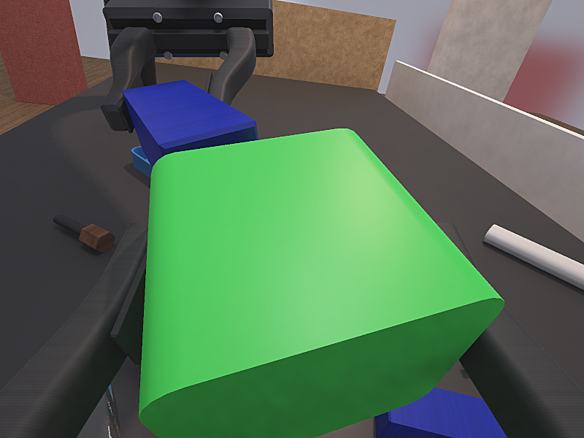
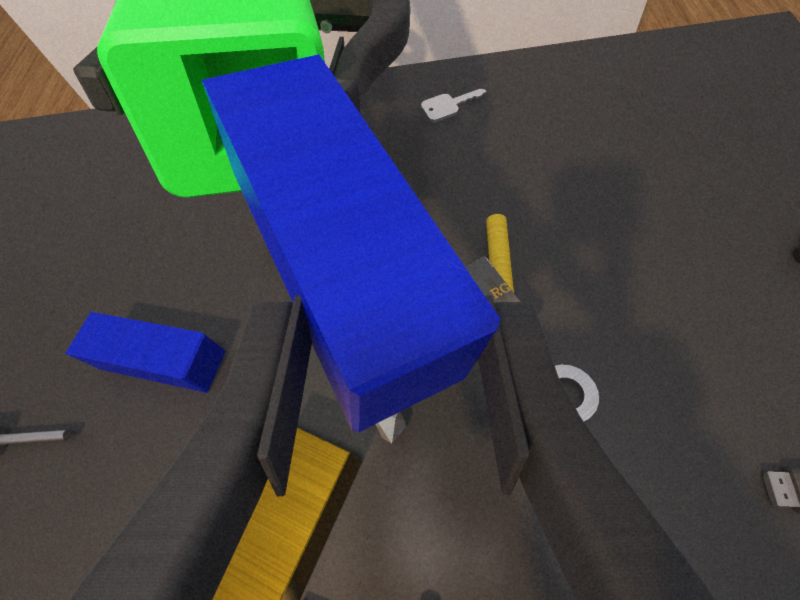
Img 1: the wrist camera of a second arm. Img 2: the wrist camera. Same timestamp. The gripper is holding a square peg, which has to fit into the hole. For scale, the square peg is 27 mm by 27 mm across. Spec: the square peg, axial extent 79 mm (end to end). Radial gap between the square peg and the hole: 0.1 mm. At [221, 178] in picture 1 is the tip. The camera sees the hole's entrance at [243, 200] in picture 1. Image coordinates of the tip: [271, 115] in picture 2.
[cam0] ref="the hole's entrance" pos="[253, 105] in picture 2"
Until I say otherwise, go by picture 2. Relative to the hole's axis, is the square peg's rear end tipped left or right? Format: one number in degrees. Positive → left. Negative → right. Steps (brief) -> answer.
Tip at [271, 115]
50 mm back along its center line: [355, 265]
If it were straight, that would be at [286, 256]
The difference has a component of 70.3 px right
At about 5.16 px/mm, that's 70.3 / 5.16 = 13.6 mm
Its rear end leans asin(13.6 / 50) = 16° that way, so its tip points left
Answer: -16

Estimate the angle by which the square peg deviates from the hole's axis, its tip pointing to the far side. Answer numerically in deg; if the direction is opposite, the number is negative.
-7

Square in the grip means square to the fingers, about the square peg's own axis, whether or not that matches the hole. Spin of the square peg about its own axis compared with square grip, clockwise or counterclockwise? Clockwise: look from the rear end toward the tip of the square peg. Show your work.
Across its tip, its midline runs from [222, 127] to [317, 103]
Square in the fingers, that would run from [223, 130] to [317, 99]
So it's rolled about 5° clockwise
Answer: clockwise

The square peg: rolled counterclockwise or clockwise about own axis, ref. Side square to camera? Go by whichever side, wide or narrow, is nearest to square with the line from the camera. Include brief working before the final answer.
Across its tip, its midline runs from [222, 127] to [317, 103]
Square to the camera, that would run from [227, 137] to [314, 92]
So it's rolled about 15° clockwise
Answer: clockwise

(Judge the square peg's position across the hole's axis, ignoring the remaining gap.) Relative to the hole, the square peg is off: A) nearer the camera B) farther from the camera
A

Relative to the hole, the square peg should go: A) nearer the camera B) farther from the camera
B
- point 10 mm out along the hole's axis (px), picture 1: [237, 179]
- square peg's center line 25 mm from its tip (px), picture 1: [196, 151]
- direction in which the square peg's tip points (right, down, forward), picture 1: [0.51, 0.47, -0.72]
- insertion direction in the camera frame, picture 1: [0.28, 0.66, -0.69]
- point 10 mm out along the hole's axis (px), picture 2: [254, 125]
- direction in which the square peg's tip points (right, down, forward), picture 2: [-0.46, -0.79, 0.40]
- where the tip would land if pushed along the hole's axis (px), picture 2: [269, 96]
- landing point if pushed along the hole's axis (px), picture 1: [225, 198]

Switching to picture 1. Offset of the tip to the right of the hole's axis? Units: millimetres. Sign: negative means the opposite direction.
-4.6
